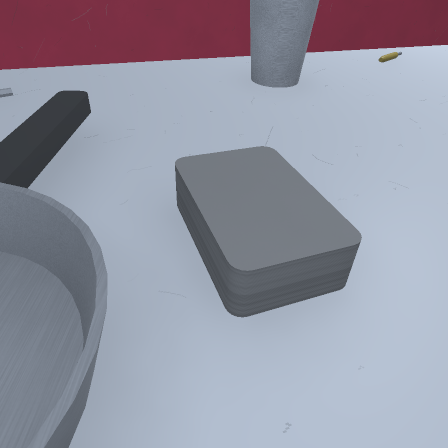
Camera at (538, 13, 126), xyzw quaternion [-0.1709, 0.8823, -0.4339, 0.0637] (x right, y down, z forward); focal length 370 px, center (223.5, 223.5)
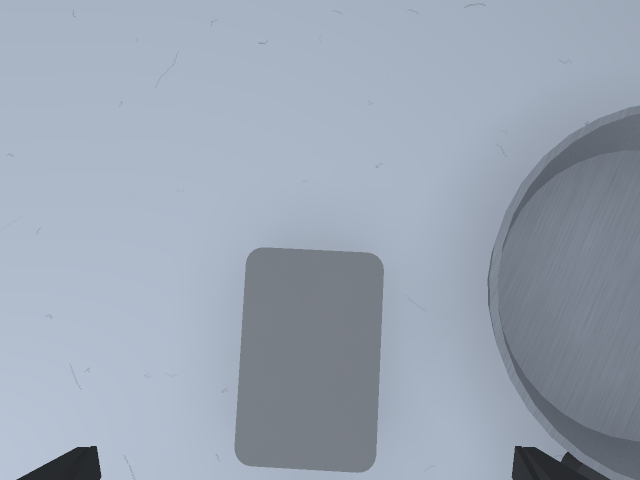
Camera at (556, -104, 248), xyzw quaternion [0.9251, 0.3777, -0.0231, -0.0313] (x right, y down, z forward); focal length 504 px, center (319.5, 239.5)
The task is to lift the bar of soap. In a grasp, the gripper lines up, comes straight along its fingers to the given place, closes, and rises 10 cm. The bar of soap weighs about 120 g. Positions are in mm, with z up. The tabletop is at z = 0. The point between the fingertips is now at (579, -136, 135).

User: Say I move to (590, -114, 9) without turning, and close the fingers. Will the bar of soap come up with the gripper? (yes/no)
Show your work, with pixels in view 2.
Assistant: Open fingertips: (270, 345) and (463, 344)
Their height above the table: 9 mm
Way in: a finger hits the bar of soap at (265, 376).
Answer: no
